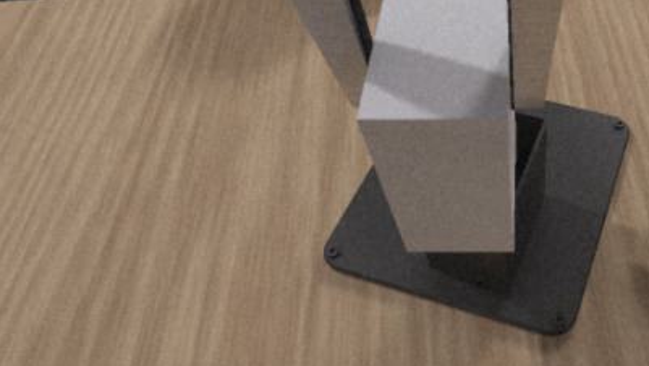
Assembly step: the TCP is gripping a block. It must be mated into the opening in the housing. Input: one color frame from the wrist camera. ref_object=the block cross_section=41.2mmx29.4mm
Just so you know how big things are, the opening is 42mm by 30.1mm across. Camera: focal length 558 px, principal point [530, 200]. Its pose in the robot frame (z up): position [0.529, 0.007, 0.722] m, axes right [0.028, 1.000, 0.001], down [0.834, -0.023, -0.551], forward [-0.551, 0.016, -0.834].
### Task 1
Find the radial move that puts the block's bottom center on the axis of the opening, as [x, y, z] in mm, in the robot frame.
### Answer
[-15.1, 3.9, 0.0]
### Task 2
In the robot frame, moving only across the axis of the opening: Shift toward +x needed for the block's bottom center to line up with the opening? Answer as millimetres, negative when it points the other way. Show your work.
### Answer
Move to the right ≈ 6.0 mm, along [-0.14, 0.99, 0.00]
Move further from the camera ≈ 14.4 mm, along [-0.99, -0.14, 0.00]
x: 6.0 × -0.14 + 14.4 × -0.99 = -15.1 mm
So: -15.1
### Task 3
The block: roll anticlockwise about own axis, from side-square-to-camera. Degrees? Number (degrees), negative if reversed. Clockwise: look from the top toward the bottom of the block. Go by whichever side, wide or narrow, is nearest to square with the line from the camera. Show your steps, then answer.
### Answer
Across its bottom, its midline runs from [415, 190] to [514, 190]
Square to the camera, that would run from [415, 198] to [513, 182]
So it's rolled about 11° clockwise
So: -11
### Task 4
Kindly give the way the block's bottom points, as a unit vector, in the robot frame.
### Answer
[0.00, 0.00, -1.00]
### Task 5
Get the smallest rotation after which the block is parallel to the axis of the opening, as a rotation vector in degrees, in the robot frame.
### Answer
[0, 0, 0]
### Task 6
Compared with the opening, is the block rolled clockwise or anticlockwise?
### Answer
anticlockwise
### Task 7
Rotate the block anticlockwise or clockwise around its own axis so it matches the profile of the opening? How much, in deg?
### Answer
18° clockwise
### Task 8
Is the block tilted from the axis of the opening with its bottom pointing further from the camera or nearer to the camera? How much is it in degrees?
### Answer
0°
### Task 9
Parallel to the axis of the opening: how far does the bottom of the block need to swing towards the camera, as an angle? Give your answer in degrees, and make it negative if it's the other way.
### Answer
0
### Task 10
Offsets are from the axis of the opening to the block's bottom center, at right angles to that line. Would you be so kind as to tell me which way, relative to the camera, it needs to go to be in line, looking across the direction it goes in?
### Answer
Away from the camera
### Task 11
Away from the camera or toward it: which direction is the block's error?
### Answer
Toward the camera.
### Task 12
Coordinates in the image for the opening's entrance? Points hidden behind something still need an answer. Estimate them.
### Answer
[480, 156]
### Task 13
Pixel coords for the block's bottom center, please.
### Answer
[465, 190]
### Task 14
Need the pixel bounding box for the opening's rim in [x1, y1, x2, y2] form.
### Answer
[408, 98, 544, 222]
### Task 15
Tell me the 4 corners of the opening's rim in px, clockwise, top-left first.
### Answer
[460, 98], [544, 119], [503, 222], [408, 196]
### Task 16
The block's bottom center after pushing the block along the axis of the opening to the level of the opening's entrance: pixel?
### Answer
[466, 195]
